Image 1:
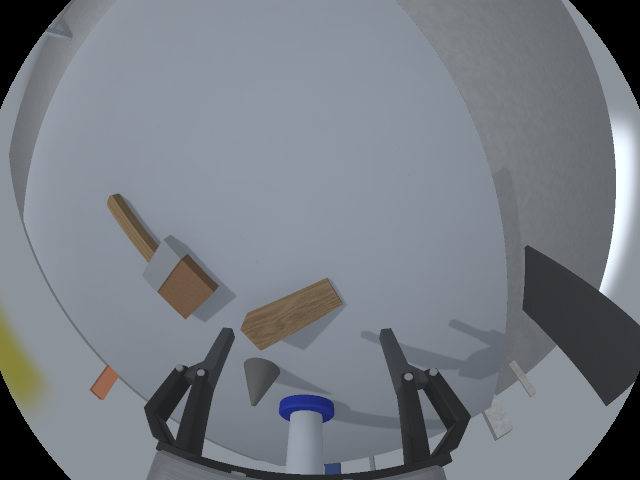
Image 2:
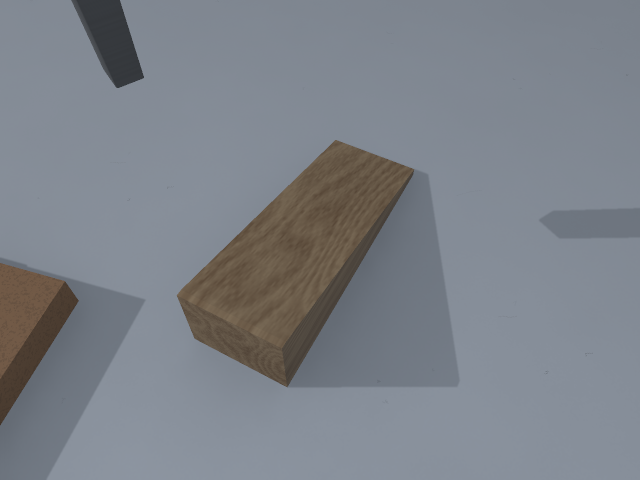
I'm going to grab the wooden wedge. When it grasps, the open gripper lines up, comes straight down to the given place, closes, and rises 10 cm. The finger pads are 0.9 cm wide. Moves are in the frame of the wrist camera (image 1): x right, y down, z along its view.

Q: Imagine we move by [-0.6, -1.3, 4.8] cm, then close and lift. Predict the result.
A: The fingers miss it, and close on air.
